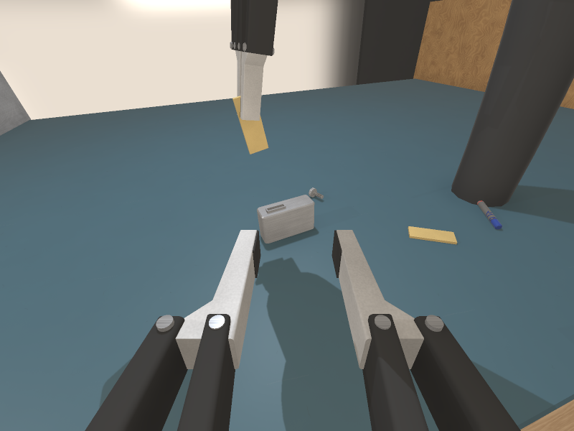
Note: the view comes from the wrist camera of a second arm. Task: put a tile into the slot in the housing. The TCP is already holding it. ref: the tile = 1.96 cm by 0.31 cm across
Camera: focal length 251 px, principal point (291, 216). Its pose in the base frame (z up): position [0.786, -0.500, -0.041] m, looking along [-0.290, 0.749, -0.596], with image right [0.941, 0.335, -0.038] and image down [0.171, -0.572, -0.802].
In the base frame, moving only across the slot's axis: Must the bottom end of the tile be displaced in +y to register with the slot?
Yes

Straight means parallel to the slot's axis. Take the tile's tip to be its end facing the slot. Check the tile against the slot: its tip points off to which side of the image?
Right

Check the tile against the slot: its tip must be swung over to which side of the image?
Left

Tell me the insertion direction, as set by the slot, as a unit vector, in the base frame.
[0.00, 0.00, -1.00]

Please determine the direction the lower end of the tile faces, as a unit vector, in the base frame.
[0.11, 0.11, -0.99]

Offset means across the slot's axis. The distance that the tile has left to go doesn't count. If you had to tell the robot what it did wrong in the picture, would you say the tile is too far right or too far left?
I'd say it's too far left.

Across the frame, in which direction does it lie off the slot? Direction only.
left

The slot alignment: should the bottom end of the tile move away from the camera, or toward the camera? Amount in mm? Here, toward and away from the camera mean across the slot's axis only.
4.1 mm away

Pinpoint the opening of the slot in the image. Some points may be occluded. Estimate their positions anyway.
(275, 207)

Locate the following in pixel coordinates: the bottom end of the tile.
(259, 150)

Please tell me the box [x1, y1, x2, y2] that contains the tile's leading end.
[249, 146, 268, 154]

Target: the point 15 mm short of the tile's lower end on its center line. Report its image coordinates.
(255, 136)

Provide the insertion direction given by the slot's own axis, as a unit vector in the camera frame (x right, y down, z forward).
[0.04, 0.80, 0.60]

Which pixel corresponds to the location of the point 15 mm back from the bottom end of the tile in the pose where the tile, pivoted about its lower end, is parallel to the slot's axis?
(257, 135)

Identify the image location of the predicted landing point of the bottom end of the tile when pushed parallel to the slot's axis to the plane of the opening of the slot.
(266, 210)
